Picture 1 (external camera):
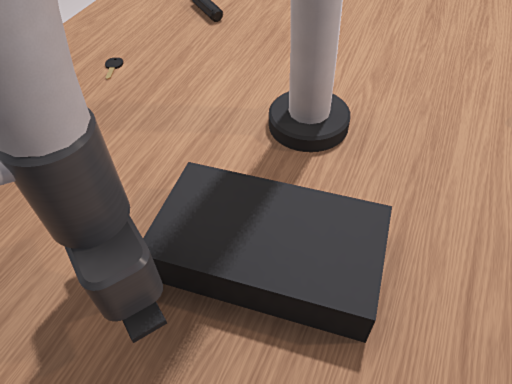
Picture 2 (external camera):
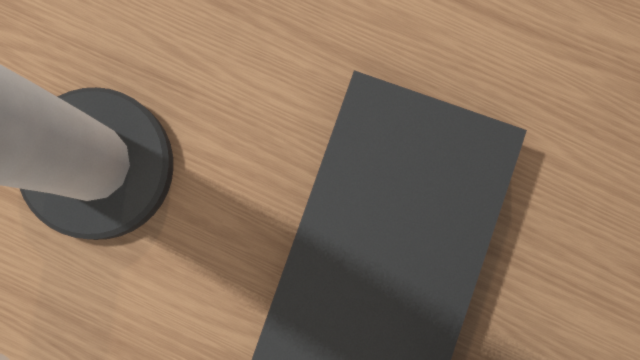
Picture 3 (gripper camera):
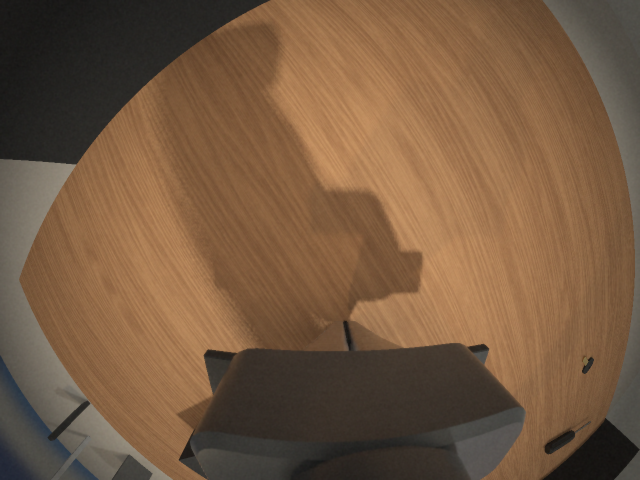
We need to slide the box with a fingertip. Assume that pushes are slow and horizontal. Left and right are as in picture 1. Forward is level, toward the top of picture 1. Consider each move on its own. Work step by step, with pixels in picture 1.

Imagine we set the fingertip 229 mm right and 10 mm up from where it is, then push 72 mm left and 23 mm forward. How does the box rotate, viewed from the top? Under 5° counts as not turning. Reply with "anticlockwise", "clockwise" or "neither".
Center of mass: [267, 242]
Path: [426, 282] to [328, 257]
Looking along the push, its line passes 1 mm left of the center of mass.
That leaves almost no lever to turn it.
Answer: neither

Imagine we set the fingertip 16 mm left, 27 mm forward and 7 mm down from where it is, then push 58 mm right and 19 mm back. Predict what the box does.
Center of mass: [267, 242]
Path: [121, 267] to [186, 285]
Looking along the push, its line passes 50 mm right of the center of mass.
Pushing on the right turns it counterclockwise.
Answer: It slides, and turns counterclockwise by about 15° (seen from above).

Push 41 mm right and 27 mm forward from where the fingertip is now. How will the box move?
Center of mass: [267, 242]
Path: [131, 291] to [186, 261]
Looking along the push, its line passes 27 mm left of the center of mass.
Pushing on the left turns it clockwise.
Answer: It slides, and turns clockwise by about 10° (seen from above).
